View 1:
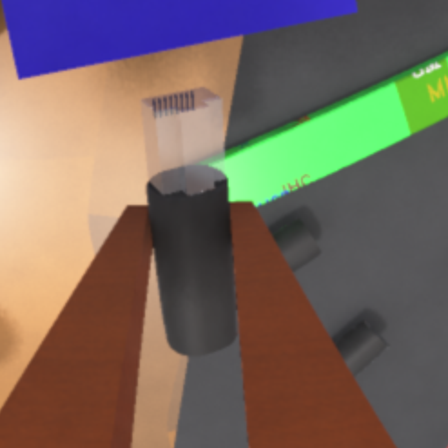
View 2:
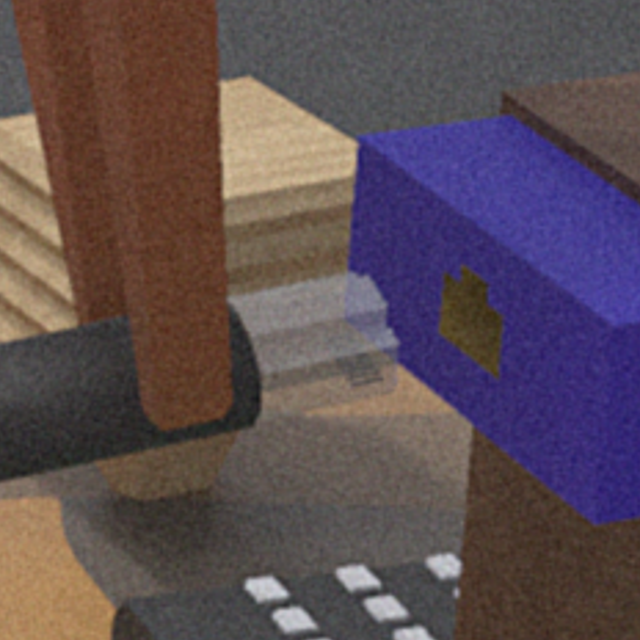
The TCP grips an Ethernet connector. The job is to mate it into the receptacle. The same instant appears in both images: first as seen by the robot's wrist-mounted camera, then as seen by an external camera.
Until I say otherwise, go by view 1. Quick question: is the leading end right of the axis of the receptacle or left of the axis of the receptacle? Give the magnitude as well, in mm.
Left, 2.2 mm
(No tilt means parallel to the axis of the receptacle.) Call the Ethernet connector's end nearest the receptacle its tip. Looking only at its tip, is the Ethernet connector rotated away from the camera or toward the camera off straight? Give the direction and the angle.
Toward the camera, 7°
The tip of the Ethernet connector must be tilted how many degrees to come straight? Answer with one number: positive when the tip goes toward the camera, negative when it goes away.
-7°
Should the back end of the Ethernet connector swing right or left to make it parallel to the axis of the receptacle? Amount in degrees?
Right, 7 degrees
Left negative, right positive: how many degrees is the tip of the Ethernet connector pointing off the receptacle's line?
7°
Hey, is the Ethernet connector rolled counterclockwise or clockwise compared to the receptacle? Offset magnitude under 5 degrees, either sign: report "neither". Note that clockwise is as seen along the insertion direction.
Clockwise
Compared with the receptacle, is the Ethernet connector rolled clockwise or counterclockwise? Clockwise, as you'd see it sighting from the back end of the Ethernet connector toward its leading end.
Clockwise
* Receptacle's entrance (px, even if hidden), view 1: [183, 36]
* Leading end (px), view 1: [180, 97]
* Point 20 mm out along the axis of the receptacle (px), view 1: [205, 154]
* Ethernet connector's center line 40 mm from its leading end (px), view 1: [197, 296]
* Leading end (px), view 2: [375, 331]
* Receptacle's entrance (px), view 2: [470, 324]
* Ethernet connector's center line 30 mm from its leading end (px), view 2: [98, 391]
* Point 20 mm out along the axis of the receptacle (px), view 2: [297, 350]
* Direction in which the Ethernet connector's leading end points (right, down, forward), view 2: [0.96, -0.18, 0.20]
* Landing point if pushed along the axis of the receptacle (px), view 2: [459, 319]
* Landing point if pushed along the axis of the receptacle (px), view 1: [169, 39]
